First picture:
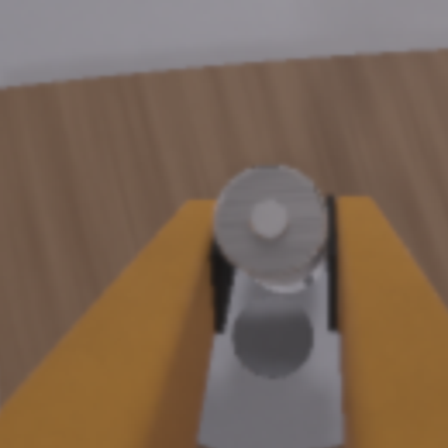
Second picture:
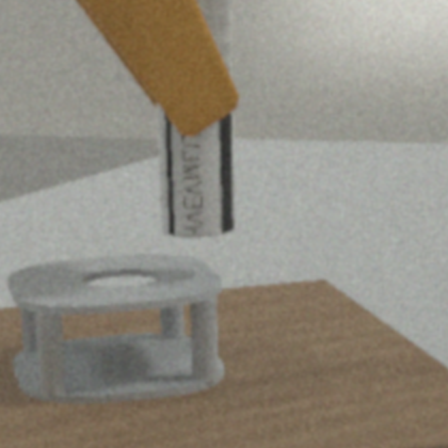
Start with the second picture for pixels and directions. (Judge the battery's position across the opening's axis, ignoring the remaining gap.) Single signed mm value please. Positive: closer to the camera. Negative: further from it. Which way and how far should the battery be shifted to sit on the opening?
-1.3
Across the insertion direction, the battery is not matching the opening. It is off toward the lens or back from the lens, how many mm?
Toward the lens, 1.3 mm.
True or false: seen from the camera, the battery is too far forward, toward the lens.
True
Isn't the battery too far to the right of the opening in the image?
Yes
